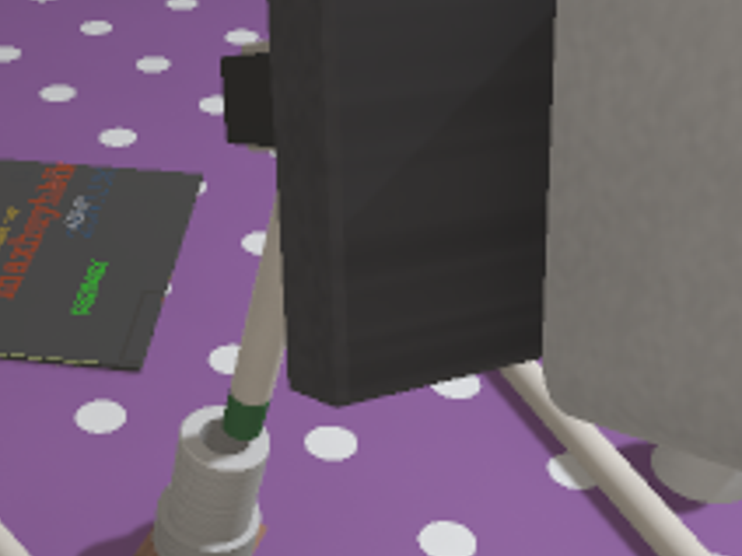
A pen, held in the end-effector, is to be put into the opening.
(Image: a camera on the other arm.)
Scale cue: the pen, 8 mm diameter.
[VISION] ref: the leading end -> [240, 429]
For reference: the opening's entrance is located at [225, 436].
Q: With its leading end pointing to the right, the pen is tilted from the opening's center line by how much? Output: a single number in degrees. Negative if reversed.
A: -1
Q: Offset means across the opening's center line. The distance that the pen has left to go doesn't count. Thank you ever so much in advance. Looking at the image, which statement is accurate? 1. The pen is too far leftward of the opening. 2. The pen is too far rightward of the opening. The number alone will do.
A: 2
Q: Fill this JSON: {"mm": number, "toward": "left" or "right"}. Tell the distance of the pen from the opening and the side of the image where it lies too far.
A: {"mm": 2.7, "toward": "right"}
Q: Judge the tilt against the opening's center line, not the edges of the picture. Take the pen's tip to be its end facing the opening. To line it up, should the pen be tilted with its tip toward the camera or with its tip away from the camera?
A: Tilt it 3° with its tip toward the camera.
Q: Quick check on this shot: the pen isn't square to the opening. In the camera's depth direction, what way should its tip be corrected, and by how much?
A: Toward the camera, 3°
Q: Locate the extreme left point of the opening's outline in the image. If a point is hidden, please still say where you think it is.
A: [199, 430]
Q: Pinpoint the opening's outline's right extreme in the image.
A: [250, 441]
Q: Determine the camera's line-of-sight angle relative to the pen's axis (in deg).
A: 45
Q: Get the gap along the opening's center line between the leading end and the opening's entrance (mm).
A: 2.5
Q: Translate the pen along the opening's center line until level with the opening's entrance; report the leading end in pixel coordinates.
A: [238, 438]
